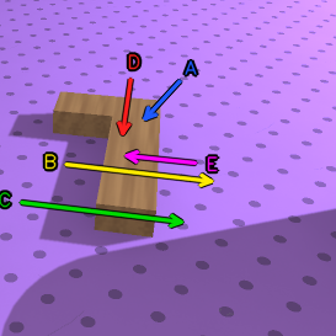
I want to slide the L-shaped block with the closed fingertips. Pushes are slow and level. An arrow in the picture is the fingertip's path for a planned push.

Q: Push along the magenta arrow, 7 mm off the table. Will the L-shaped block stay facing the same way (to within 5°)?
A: No.
